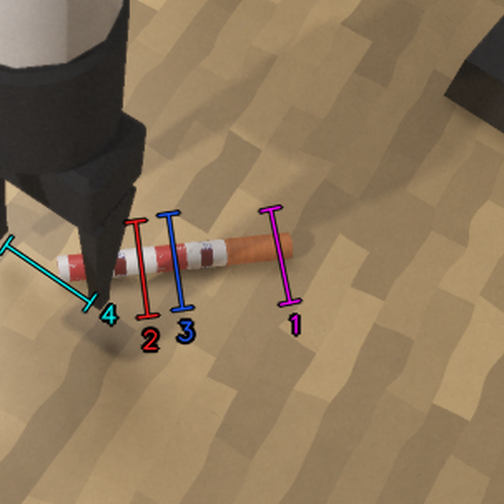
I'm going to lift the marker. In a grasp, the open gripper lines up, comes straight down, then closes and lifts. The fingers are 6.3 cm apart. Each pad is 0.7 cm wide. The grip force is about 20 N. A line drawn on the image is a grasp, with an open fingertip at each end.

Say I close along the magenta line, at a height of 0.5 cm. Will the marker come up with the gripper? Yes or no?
Yes
